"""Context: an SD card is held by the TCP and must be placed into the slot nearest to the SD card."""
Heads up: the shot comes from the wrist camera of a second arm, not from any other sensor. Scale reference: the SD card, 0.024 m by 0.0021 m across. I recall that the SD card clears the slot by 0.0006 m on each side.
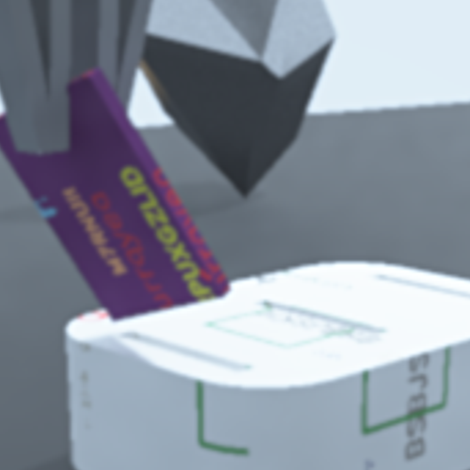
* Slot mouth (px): (182, 350)
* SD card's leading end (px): (170, 307)
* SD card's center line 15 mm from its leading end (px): (110, 212)
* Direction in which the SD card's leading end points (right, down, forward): [0.49, 0.79, 0.37]
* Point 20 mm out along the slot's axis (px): (179, 200)
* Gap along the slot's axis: 5.4 mm
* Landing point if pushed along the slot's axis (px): (171, 347)

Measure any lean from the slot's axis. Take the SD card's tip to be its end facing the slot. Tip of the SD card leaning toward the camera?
No

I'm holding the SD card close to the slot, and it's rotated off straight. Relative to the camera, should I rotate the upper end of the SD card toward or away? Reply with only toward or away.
away

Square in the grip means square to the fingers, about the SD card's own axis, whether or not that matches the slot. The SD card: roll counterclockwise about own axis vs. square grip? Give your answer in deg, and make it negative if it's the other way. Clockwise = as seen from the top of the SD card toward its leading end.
-4

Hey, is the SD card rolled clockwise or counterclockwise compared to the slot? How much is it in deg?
5° counterclockwise

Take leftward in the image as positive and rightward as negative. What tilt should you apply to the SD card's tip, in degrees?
30°

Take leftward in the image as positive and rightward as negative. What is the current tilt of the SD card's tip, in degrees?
-30°

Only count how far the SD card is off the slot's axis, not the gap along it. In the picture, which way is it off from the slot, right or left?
left

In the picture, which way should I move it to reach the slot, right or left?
right

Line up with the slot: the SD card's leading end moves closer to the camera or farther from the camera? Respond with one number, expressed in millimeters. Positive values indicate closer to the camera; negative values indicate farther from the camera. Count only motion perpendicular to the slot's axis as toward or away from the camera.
1.7
